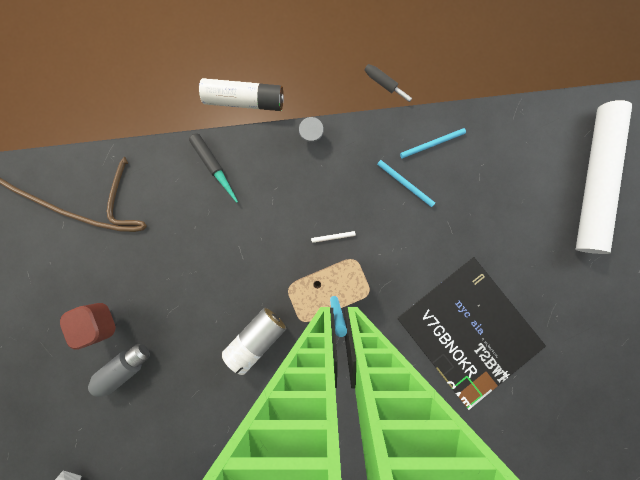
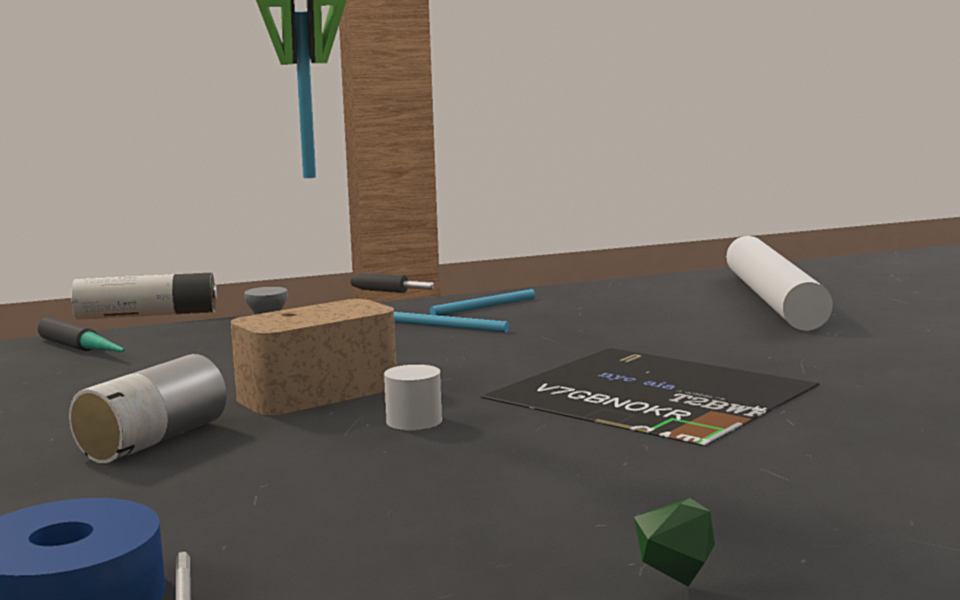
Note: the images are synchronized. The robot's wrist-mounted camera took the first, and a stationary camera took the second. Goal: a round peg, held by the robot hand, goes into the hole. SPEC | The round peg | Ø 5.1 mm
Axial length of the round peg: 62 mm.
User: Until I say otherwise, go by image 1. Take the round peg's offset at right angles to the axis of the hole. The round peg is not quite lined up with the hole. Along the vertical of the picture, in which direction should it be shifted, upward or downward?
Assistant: Upward
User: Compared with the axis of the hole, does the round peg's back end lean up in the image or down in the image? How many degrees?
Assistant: 5 degrees down
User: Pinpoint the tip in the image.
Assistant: [334, 299]
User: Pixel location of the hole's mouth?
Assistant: [317, 284]
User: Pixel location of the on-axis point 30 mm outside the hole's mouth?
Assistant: [317, 288]
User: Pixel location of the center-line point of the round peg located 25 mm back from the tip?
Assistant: [336, 309]
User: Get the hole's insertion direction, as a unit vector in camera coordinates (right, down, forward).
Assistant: [0.00, 0.07, 1.00]
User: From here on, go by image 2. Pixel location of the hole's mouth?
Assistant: [289, 314]
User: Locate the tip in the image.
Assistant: [309, 177]
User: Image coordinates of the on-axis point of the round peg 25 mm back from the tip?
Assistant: [305, 111]
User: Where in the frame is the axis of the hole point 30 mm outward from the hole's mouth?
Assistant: [284, 239]
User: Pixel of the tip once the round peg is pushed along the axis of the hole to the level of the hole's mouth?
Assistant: [317, 315]
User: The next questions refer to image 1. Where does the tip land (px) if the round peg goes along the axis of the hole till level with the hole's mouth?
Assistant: [331, 291]
